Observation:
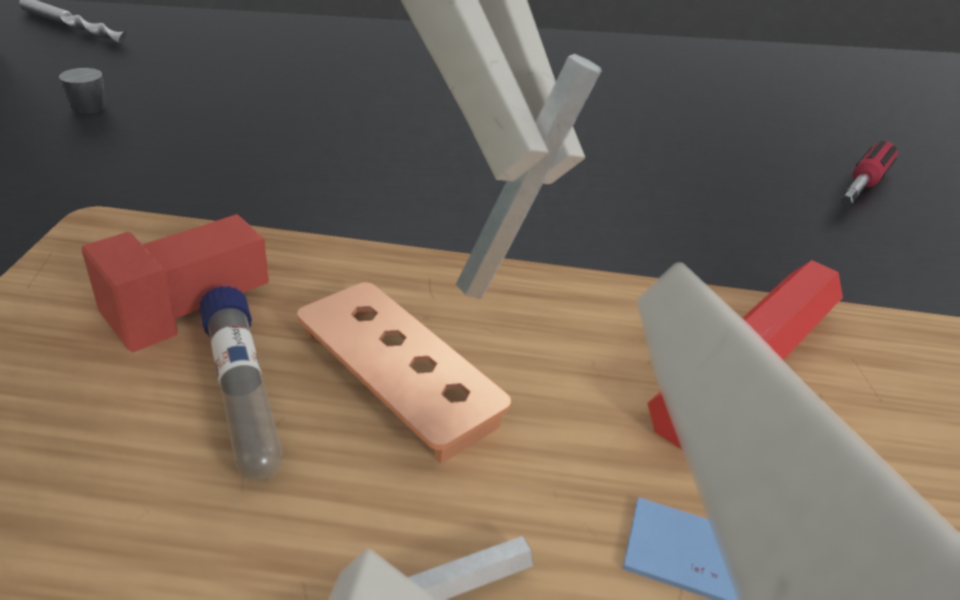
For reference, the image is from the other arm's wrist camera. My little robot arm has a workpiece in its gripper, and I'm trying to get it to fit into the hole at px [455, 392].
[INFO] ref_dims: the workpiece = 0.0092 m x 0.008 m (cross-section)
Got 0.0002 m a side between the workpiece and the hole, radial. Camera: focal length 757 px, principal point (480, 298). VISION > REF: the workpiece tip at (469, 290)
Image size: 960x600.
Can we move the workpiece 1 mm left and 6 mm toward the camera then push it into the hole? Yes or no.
No. That move goes the wrong way. Tilt the workpiece's top 19.3° left and 8.6° toward the camera, pivoting on its lower end. Shift the workpiece 1 mm left and 6 mm away from the camera. Then slide it straight in.
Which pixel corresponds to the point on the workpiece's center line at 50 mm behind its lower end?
(553, 125)
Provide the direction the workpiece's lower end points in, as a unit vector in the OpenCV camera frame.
[-0.41, 0.80, 0.44]
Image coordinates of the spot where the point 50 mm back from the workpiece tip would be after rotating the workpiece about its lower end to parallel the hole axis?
(486, 117)
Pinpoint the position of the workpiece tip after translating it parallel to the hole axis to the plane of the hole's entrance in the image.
(458, 406)
